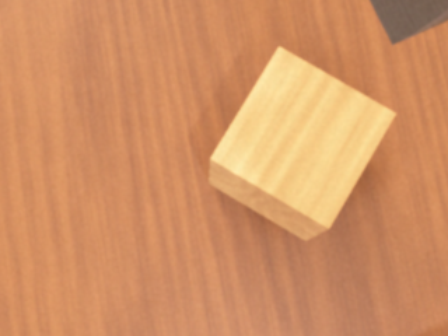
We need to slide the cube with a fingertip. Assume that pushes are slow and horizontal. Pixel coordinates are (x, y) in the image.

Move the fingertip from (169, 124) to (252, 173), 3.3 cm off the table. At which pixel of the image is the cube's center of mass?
(293, 151)

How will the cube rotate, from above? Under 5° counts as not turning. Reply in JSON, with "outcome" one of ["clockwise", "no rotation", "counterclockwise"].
{"outcome": "counterclockwise"}
